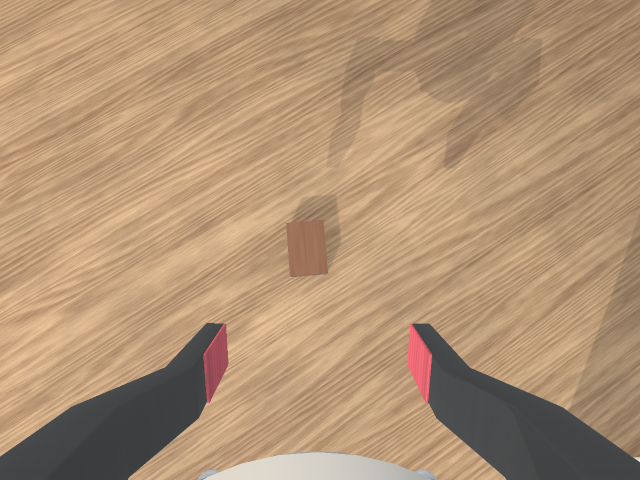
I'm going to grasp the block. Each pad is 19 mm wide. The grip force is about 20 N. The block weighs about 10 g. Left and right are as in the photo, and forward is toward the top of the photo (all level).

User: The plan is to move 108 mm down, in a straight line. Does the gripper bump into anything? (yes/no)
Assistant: yes

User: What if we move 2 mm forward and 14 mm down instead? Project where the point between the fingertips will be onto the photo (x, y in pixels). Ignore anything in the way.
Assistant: (318, 334)

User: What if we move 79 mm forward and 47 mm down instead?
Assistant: (318, 195)

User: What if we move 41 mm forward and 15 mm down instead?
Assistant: (317, 250)

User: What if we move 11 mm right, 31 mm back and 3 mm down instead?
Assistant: (345, 421)

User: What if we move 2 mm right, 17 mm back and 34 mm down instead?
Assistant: (321, 366)

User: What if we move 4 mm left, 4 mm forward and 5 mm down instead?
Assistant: (309, 332)

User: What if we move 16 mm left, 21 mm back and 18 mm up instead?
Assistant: (272, 419)

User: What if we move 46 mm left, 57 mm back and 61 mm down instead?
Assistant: (238, 425)
